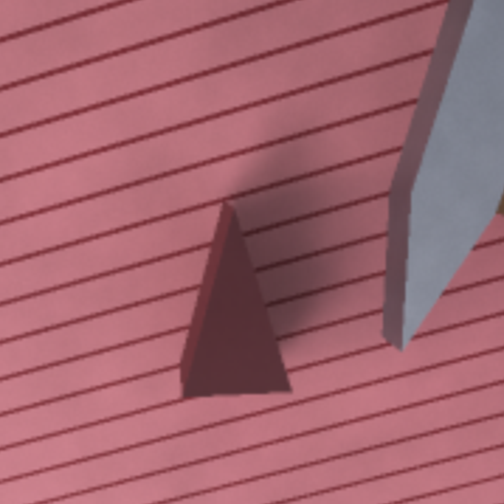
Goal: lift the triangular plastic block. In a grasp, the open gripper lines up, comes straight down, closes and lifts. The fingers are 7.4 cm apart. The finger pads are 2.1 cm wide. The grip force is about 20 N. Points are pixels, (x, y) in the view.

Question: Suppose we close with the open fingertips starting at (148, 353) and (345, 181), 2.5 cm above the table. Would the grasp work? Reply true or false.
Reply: true
